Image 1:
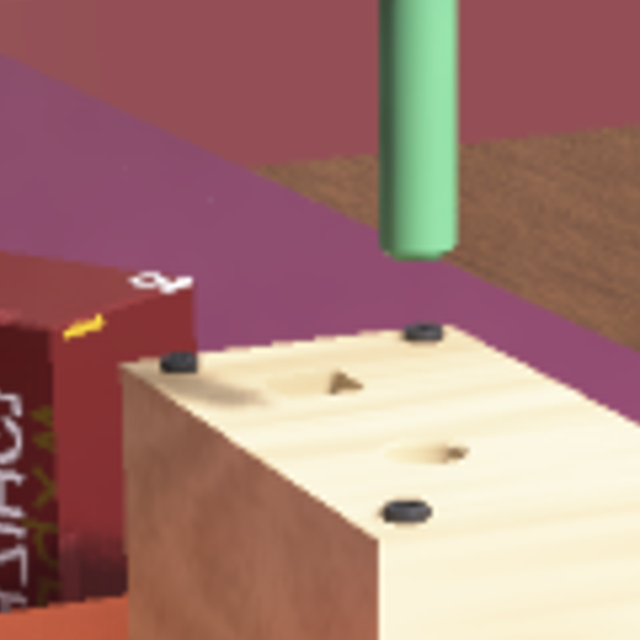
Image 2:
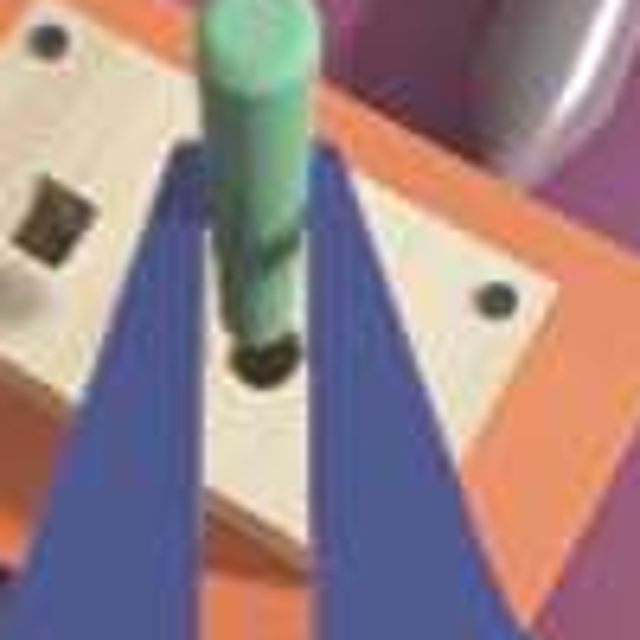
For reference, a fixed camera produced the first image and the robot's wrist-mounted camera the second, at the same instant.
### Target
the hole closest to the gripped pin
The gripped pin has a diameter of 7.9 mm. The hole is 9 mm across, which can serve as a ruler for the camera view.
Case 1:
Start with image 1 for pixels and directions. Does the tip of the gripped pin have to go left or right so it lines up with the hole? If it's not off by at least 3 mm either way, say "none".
none
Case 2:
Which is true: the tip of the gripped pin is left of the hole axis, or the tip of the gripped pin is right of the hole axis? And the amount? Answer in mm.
Left, 0.7 mm
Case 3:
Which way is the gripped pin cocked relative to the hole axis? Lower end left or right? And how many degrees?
0°
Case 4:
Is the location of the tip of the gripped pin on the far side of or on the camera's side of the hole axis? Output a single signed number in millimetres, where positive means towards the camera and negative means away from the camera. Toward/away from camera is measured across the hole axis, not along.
-0.3
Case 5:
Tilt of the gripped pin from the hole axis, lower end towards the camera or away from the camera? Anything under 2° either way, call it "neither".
neither
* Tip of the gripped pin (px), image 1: (417, 256)
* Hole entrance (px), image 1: (423, 451)
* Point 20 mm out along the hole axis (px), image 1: (423, 269)
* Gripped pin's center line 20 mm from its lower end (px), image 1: (417, 67)
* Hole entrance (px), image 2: (261, 352)
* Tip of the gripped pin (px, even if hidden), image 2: (256, 311)
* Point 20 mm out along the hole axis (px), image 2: (262, 313)
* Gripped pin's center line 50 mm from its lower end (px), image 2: (256, 155)
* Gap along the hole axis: 21.4 mm
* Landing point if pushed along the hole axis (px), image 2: (256, 353)
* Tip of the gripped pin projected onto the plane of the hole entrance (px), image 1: (417, 450)
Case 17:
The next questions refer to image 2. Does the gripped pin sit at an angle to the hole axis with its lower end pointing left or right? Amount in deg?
0°
